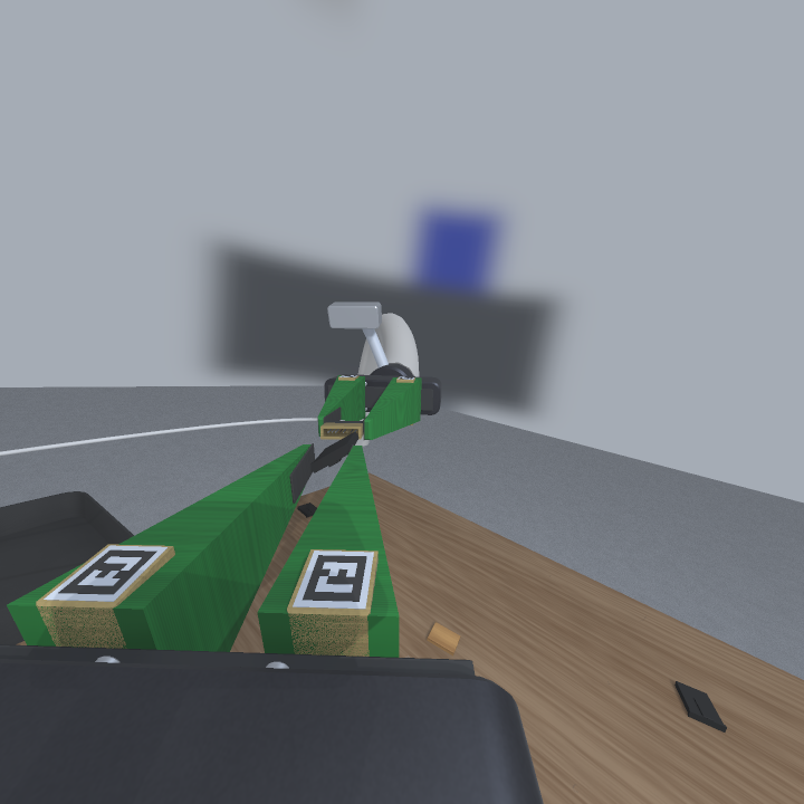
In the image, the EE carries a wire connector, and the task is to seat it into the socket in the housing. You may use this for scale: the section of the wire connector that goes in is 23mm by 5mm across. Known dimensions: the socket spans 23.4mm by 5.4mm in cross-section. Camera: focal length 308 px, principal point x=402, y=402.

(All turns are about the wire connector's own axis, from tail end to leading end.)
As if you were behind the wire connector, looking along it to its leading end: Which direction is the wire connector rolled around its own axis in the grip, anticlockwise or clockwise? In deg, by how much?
31° anticlockwise
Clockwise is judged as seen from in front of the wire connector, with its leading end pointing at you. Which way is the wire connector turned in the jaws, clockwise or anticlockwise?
Clockwise
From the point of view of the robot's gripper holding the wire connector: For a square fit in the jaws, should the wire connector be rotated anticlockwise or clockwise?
Clockwise
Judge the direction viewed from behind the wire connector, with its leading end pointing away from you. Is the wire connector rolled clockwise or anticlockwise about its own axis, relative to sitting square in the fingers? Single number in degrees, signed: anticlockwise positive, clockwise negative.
31
